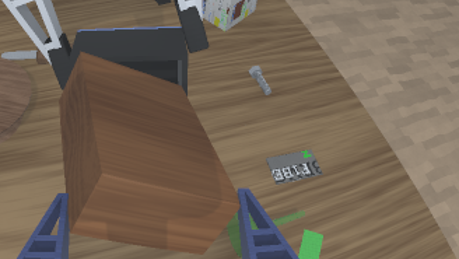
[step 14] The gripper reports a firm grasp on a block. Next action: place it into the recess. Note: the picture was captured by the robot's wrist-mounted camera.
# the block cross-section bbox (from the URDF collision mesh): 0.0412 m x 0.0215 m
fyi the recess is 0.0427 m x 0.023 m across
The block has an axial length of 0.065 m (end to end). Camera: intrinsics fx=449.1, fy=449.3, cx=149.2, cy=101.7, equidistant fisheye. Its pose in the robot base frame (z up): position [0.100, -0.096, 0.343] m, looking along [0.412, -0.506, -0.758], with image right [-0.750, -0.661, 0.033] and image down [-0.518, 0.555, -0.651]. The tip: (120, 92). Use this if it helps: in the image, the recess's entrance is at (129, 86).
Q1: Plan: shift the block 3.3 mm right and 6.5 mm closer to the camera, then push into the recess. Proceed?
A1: No. That move goes the wrong way. Swing the block's tail end 11° left, pivoting on its tip. Roll it 28° counterclockwise, as seen from its tail end. Shift the block 3.3 mm right and 6.5 mm farther from the camera. Then push it straight in.
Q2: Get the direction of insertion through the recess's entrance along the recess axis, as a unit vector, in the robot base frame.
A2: [0.64, -0.72, -0.27]
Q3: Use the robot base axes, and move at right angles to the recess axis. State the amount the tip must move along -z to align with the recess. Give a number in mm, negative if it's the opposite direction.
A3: 6.4
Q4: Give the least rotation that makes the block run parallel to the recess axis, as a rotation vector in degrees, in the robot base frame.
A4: [-3, 1, -11]
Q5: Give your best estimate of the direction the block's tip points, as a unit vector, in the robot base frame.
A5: [0.77, -0.58, -0.29]
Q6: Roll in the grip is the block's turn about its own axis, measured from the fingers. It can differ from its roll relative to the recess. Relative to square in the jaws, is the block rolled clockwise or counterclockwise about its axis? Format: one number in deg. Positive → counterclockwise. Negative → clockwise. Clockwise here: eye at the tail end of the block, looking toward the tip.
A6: -28
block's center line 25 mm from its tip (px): (132, 131)
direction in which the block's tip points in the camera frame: [-0.20, -0.53, 0.82]
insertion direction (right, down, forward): [-0.01, -0.56, 0.83]
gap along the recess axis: 15.4 mm
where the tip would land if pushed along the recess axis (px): (122, 72)
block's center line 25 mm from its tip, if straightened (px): (117, 133)
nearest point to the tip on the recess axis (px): (128, 107)
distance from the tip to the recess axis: 7.3 mm
